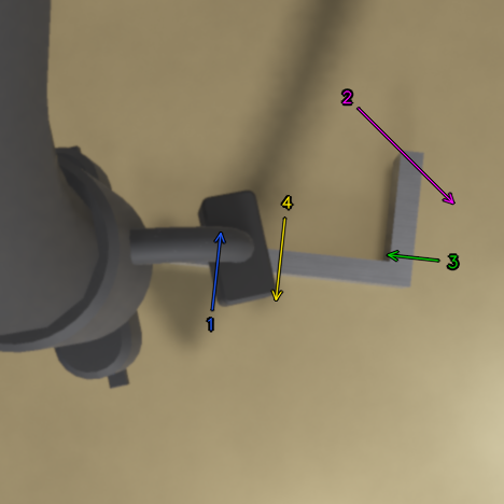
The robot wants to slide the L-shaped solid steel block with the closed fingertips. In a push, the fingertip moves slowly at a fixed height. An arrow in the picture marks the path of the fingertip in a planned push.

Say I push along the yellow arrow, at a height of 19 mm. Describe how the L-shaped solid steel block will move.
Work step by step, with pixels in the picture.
The push goes from (284, 218) to (276, 299).
In the picture, it goes mostly down.
The center of mass is at (316, 247).
The push's line passes left of the center of mass.
Pushing down, left of the center of mass, turns it counterclockwise.
Answer: It slides, and turns counterclockwise by about 20° (seen from above).
